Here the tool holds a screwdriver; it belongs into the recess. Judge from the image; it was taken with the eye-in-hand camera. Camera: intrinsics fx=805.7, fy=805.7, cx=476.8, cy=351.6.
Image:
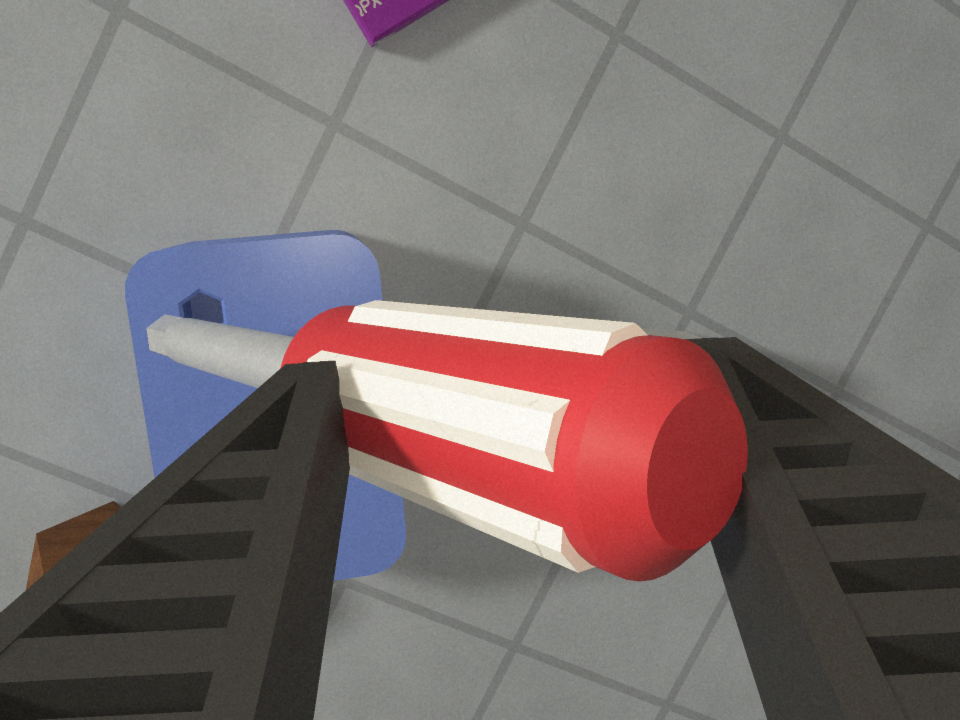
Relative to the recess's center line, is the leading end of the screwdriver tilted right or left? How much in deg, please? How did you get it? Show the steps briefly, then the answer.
Leading end at [166, 335]
50 mm back along its center line: [301, 369]
If it were straight, that would be at [78, 408]
The difference has a component of 215.2 px right
At about 9.22 px/mm, that's 215.2 / 9.22 = 23.3 mm
Its back end leans asin(23.3 / 50) = 28° that way, so its leading end points left
So: left, 28°

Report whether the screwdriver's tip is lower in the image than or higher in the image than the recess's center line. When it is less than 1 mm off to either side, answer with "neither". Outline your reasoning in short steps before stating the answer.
Leading end at [166, 335], recess at [202, 313]
Gap along the axis ≈ 10.0 mm
Pushed straight in, it lands at [177, 327]
Its miss has a component of 12.9 px down in the image
Scale that way ≈ 5.52 px/mm
Offset = 12.9 / 5.52 = 2.3 mm
So: lower

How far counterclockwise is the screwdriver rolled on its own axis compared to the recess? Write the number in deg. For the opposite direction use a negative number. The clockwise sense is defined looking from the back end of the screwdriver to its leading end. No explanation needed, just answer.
-1

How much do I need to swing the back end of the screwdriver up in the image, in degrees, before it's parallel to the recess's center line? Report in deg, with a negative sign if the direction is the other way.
-3

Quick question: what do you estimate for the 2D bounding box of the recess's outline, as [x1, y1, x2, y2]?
[182, 293, 223, 333]

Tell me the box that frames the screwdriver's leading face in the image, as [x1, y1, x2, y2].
[148, 318, 184, 353]

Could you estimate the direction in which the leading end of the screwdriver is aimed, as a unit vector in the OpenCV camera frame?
[-0.62, -0.10, 0.78]

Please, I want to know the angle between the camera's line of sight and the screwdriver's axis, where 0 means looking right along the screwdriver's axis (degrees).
18°

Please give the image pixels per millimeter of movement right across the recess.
5.8

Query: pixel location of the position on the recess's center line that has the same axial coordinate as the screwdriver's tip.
[194, 321]

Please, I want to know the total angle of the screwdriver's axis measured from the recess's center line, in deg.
28°
